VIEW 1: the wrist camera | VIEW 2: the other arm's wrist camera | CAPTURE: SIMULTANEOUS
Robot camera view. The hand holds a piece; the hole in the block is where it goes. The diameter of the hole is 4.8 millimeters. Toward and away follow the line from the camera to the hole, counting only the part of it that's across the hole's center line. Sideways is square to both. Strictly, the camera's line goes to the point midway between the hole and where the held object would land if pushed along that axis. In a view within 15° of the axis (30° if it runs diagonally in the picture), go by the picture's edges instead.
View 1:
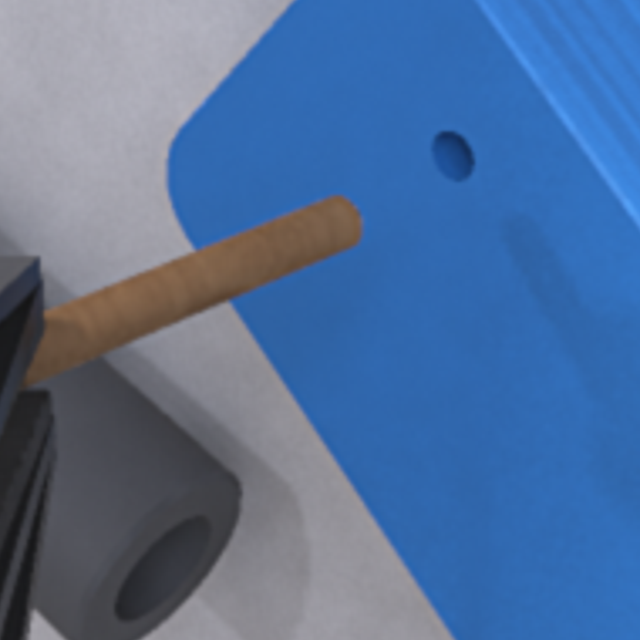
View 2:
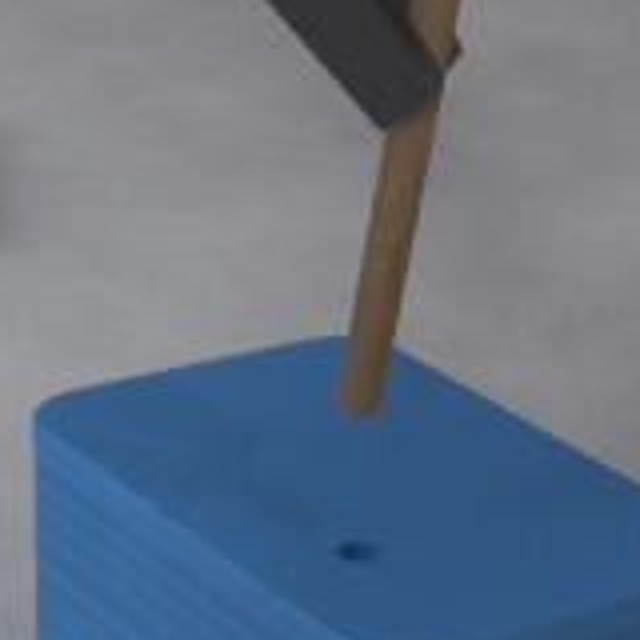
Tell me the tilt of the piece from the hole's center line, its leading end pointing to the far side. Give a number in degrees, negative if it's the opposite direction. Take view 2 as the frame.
1
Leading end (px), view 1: (350, 218)
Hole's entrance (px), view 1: (452, 156)
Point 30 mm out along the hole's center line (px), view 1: (217, 276)
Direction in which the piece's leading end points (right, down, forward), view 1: [0.71, -0.24, 0.66]
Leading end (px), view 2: (356, 412)
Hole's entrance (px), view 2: (359, 552)
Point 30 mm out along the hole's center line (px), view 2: (376, 275)
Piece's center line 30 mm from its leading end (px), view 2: (412, 121)
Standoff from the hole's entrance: 15.5 mm
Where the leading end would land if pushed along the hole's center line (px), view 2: (348, 550)
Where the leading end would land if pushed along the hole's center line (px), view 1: (463, 159)

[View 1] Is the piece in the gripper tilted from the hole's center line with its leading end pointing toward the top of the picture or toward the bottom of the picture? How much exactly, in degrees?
Down, 4°

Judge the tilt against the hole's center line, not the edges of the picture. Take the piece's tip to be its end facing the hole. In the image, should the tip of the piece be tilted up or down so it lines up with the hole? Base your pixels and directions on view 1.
up
